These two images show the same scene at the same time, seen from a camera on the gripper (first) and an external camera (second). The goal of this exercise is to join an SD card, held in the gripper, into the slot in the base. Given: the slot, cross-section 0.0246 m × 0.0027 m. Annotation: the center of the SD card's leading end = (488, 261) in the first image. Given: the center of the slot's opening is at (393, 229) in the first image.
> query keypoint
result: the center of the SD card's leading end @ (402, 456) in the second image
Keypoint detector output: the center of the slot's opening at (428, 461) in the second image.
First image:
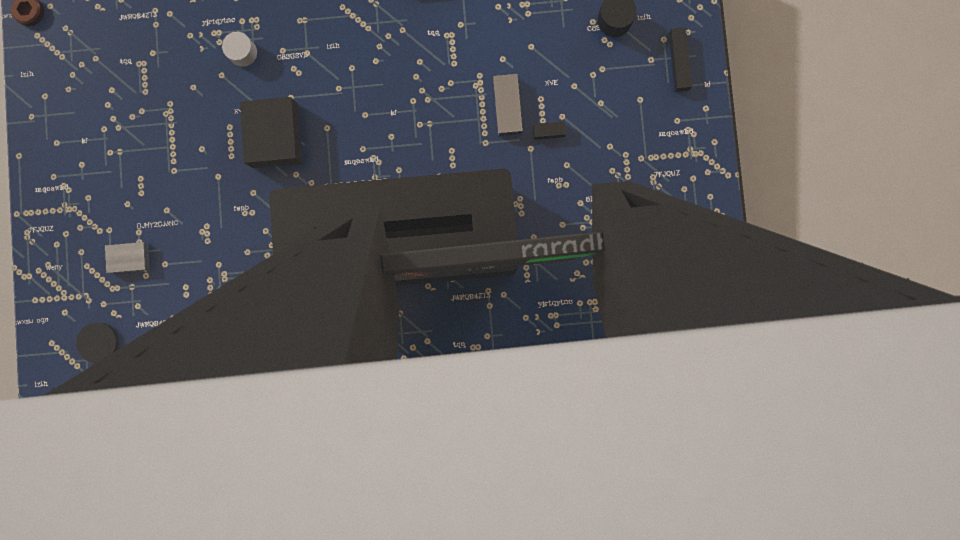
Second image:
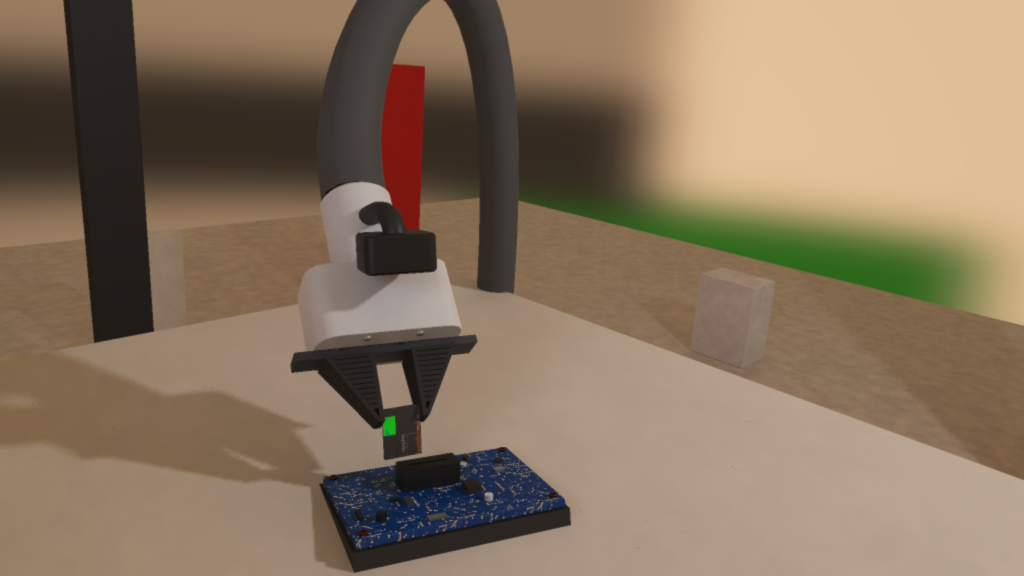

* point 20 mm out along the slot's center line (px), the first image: (371, 210)
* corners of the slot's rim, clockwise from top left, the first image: (313, 227), (471, 213), (473, 231), (314, 244)
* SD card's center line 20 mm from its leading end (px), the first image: (490, 256)
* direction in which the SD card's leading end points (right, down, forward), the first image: [0.00, 0.02, 1.00]
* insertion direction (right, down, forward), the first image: [0.02, 0.07, 1.00]
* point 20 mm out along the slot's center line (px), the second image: (428, 431)
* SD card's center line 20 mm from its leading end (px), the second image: (401, 425)
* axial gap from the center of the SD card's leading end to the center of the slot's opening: 0.33 cm
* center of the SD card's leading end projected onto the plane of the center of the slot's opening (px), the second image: (402, 461)
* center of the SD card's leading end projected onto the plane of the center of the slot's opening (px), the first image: (488, 263)

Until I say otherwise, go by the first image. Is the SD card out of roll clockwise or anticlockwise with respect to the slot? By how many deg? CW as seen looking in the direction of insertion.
anticlockwise, 1°

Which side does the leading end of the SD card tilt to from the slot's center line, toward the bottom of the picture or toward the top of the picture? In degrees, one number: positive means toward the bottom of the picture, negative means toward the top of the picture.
-3

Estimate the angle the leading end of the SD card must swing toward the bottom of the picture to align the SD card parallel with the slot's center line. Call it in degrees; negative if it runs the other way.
3

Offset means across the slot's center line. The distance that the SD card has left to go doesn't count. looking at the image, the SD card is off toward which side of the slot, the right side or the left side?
the right side

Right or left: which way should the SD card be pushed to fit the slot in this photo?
It should be pushed to the left.

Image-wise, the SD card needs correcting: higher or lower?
Higher

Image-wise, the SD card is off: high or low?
Low

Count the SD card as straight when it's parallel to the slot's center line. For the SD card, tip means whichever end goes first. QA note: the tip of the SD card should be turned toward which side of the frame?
Right

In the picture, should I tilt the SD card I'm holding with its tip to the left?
No
